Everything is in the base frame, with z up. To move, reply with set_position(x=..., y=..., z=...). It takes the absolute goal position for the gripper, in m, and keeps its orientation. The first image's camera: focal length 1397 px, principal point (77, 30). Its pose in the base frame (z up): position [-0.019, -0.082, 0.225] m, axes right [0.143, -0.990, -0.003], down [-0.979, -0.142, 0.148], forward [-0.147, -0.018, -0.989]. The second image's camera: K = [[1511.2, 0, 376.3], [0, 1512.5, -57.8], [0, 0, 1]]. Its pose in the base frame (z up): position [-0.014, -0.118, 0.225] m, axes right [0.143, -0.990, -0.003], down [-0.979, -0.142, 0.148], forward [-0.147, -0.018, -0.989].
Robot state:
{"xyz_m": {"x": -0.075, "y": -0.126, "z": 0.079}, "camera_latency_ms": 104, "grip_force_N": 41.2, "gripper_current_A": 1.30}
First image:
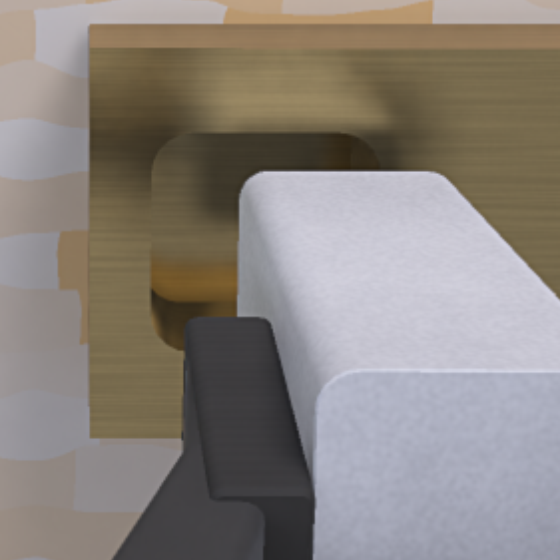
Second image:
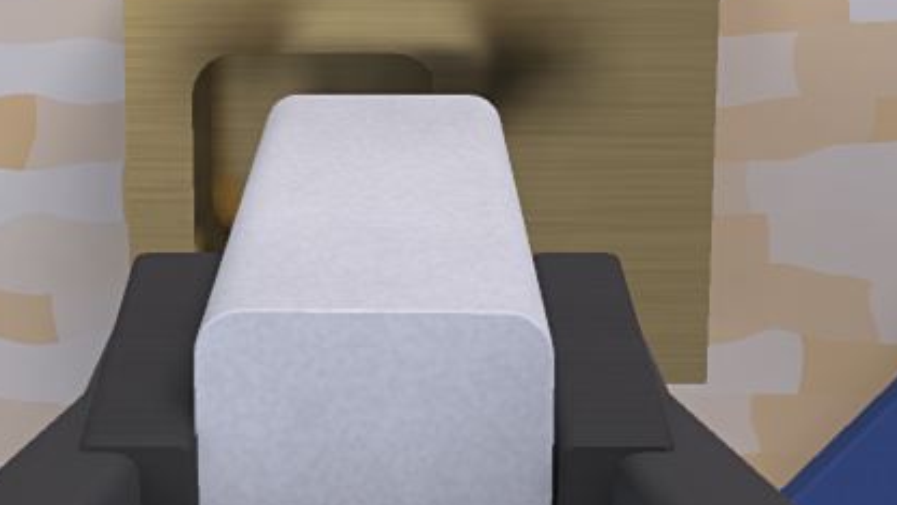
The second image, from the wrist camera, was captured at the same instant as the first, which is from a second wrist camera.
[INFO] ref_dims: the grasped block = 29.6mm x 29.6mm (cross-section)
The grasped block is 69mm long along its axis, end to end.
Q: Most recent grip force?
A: 41.2 N
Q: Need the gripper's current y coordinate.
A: -0.126
